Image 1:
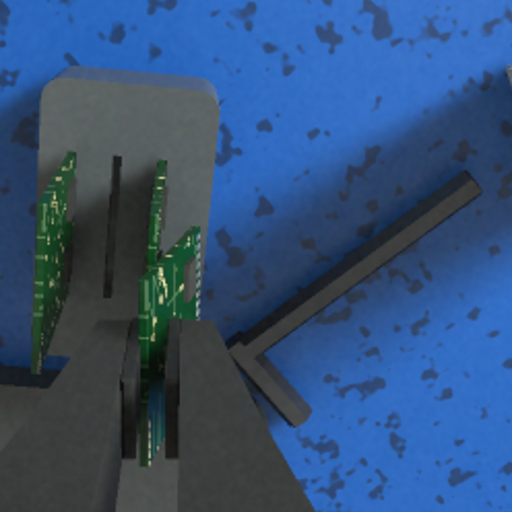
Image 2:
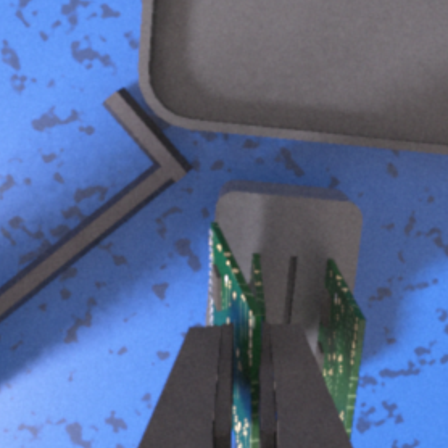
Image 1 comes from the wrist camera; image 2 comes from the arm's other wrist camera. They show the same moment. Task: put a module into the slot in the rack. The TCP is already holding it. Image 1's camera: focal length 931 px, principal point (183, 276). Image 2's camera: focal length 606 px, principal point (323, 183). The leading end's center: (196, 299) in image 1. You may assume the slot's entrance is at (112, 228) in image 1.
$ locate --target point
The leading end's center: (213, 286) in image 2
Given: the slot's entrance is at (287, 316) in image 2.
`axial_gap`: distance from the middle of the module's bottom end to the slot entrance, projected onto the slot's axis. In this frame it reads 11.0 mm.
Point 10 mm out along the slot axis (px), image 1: (108, 242)
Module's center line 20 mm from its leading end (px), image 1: (176, 327)
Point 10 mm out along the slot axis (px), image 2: (290, 332)
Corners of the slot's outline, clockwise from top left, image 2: (290, 255), (297, 256), (284, 376), (276, 375)
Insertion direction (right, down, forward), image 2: [-0.13, -0.16, 0.98]
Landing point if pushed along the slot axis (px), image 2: (215, 272)
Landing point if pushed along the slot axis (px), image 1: (195, 282)
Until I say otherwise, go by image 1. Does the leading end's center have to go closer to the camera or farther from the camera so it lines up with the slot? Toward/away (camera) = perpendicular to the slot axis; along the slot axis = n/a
Closer
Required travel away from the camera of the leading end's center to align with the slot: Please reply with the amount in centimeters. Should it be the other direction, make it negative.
-0.98
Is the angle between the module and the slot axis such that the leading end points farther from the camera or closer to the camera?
Farther
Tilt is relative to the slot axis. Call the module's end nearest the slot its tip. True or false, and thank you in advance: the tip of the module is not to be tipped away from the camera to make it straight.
True
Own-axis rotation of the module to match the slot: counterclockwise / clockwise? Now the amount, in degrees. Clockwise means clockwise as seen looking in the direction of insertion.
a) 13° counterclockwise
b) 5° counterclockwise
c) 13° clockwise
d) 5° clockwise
d
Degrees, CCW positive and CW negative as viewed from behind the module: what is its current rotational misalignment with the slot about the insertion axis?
5°
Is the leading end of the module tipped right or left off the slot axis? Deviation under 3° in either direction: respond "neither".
Right
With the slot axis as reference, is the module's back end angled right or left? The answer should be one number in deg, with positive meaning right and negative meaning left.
-11
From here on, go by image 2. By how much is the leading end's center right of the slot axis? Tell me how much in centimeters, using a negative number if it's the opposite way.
-1.74
